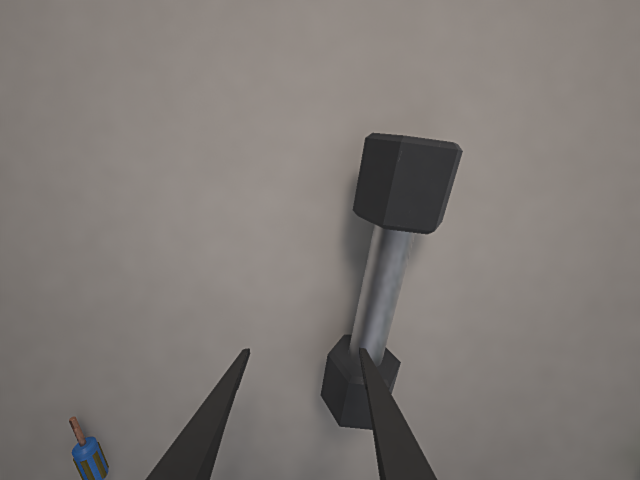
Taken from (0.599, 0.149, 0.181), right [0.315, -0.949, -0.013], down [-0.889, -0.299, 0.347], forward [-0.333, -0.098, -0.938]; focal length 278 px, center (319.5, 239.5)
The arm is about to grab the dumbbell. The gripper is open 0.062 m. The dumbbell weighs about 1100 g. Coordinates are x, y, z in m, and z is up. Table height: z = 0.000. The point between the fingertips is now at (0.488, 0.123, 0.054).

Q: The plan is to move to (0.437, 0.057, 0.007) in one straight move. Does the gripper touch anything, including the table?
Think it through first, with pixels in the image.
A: Path of the gripper's tip: (304, 350) to (367, 376)
Height above the table: 0.054 m to 0.007 m
After 0.045 m, a finger hits the dumbbell at (388, 377).
Answer: Yes

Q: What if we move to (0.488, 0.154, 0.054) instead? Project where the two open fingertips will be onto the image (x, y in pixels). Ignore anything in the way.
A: (196, 336) and (306, 335)

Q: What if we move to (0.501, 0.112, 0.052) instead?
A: (275, 335) and (386, 334)
